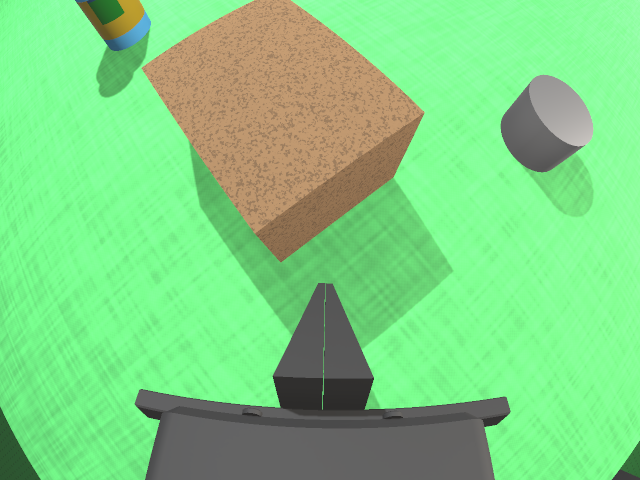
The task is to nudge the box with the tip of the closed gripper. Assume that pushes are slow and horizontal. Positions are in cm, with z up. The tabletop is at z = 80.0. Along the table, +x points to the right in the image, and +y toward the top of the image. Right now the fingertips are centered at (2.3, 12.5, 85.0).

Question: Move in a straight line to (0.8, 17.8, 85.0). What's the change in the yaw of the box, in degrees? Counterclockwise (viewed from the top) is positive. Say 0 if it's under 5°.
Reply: 0

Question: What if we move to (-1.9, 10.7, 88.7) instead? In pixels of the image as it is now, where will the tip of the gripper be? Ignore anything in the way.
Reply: (166, 354)

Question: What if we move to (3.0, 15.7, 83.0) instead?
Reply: (341, 224)
